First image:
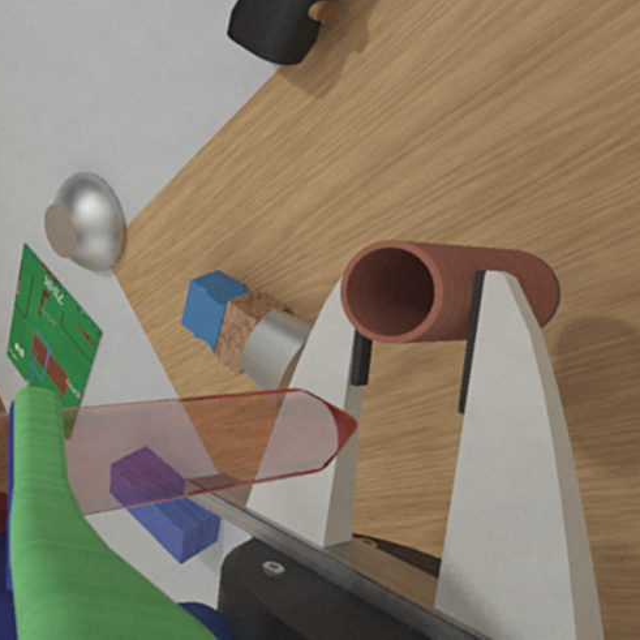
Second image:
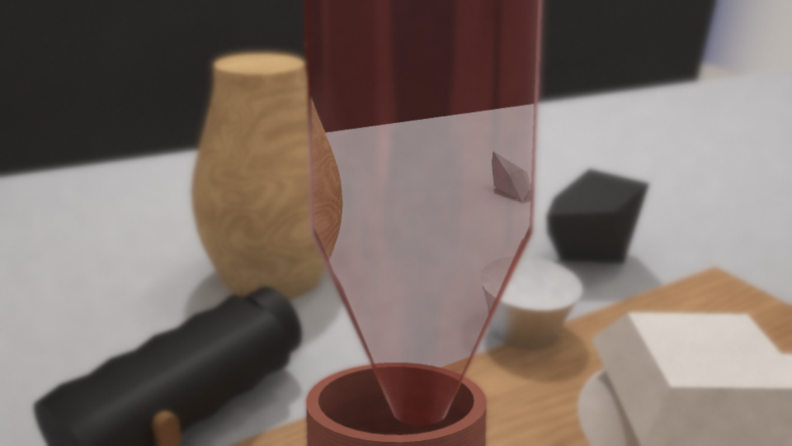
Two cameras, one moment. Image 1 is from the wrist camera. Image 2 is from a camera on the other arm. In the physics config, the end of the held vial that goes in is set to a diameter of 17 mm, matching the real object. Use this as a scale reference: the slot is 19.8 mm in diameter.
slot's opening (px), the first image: [387, 291]
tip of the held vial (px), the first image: [348, 423]
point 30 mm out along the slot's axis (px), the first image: [294, 290]
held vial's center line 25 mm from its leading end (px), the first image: [265, 434]
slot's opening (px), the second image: [396, 396]
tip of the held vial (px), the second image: [419, 412]
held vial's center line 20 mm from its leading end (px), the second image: [421, 165]
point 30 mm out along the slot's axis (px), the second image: [396, 160]
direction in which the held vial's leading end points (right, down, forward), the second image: [0.00, 0.99, 0.17]
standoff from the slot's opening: 11.7 mm
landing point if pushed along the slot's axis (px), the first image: [382, 419]

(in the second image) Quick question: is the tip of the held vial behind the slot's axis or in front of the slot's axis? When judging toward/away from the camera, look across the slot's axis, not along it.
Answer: in front

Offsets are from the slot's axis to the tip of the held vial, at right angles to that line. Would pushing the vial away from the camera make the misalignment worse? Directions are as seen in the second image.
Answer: No

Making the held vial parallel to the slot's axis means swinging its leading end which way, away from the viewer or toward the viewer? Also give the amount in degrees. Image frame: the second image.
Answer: 0°
